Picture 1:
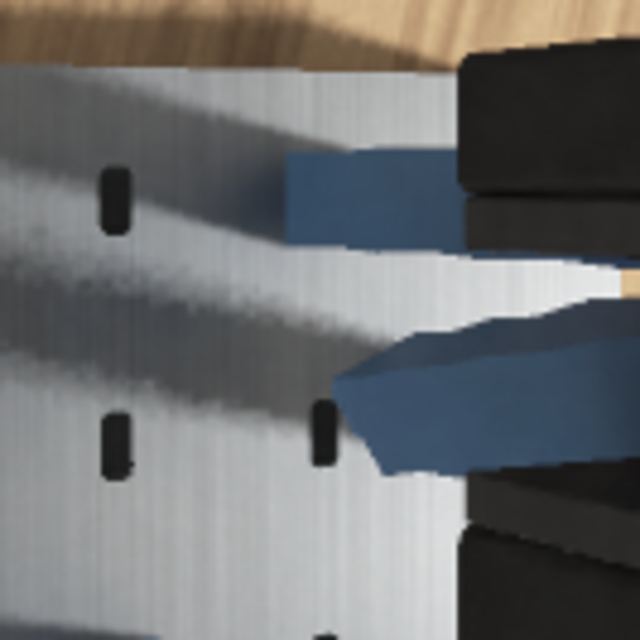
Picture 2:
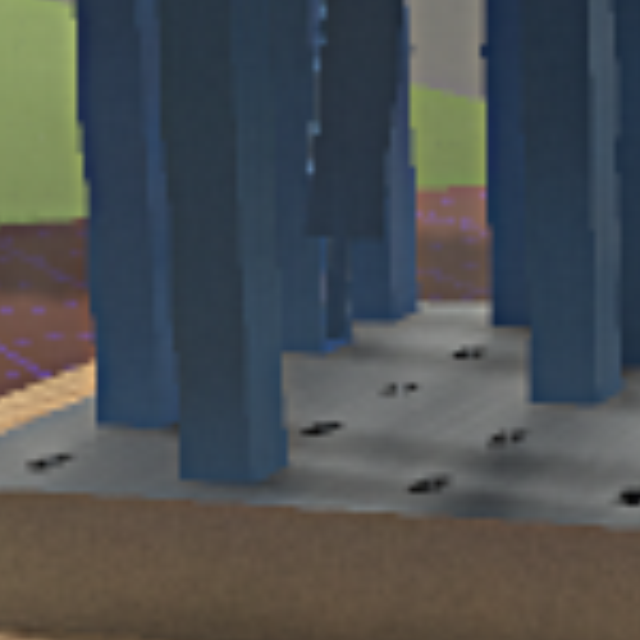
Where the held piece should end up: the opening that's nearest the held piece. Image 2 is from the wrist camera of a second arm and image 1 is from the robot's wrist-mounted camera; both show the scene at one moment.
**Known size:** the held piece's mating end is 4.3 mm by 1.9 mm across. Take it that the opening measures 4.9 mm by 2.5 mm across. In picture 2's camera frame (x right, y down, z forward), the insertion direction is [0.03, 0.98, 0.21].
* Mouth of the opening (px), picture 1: [324, 433]
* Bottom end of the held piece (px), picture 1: [354, 408]
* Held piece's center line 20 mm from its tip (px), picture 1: [460, 399]
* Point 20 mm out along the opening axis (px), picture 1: [476, 470]
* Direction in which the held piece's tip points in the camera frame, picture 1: [-0.21, 0.13, 0.97]
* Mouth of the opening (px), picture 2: [322, 428]
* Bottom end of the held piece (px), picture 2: [332, 328]
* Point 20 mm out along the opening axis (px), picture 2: [312, 184]
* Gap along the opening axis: 8.9 mm
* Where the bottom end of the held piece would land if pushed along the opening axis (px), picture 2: [337, 436]
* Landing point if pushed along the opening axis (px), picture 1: [293, 395]
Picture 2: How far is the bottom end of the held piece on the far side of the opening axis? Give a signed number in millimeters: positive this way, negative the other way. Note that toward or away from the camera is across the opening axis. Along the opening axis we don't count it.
-3.6
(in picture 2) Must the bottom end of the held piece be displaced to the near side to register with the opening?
No
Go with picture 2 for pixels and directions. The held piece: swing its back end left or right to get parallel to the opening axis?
Left
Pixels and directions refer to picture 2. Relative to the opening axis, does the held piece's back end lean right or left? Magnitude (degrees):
7° right
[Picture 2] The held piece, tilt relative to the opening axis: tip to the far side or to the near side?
Far side
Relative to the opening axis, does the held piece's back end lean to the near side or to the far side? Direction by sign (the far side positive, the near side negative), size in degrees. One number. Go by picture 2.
-12
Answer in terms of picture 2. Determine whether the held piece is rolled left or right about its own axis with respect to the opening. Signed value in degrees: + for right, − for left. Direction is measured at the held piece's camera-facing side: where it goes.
26
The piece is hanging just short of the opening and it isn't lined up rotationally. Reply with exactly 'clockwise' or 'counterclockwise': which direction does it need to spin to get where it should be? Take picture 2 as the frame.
clockwise
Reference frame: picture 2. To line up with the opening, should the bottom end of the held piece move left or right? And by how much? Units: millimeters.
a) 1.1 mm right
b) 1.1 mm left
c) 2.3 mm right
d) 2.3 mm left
b
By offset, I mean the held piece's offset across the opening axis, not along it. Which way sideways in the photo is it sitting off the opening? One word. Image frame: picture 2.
right
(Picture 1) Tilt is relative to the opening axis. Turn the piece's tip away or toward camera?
toward
